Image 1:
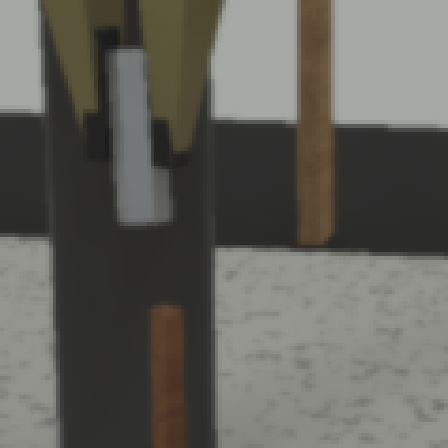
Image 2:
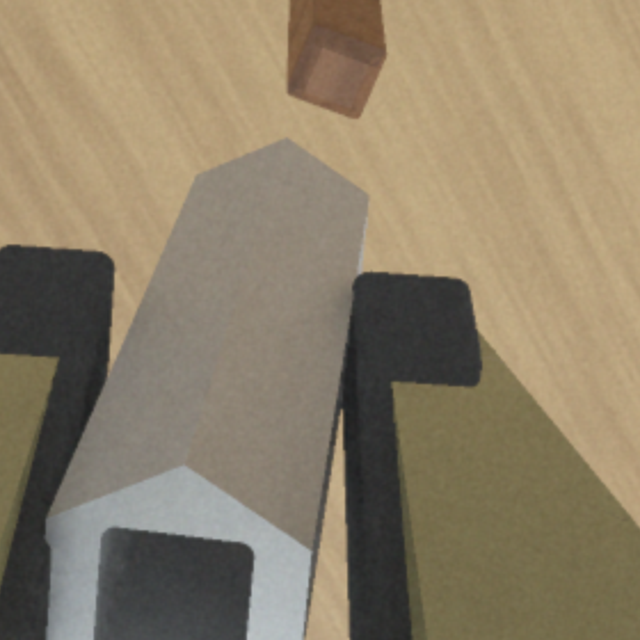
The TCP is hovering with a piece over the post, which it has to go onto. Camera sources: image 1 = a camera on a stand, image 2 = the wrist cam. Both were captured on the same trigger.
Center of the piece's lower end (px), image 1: [145, 221]
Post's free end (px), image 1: [166, 307]
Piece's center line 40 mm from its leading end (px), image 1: [134, 61]
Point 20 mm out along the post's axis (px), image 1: [164, 230]
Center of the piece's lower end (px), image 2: [278, 230]
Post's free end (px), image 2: [336, 78]
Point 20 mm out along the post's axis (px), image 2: [341, 186]
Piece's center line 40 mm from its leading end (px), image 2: [183, 565]
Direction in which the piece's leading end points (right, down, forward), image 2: [0.06, -0.22, 0.97]
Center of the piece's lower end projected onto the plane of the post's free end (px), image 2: [283, 103]
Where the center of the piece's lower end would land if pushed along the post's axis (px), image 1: [147, 307]
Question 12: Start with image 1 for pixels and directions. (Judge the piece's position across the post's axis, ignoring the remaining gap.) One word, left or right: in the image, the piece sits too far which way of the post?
left
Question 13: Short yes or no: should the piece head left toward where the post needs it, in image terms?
No
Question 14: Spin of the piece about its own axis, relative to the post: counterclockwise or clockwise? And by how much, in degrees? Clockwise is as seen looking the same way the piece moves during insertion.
Counterclockwise, 16 deg
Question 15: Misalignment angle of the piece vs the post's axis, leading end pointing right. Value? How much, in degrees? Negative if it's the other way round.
+2
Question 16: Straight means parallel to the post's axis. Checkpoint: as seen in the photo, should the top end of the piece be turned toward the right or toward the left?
right
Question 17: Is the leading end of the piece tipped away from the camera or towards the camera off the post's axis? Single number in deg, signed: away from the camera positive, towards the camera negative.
-6
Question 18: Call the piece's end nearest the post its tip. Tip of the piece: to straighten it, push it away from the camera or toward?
Away
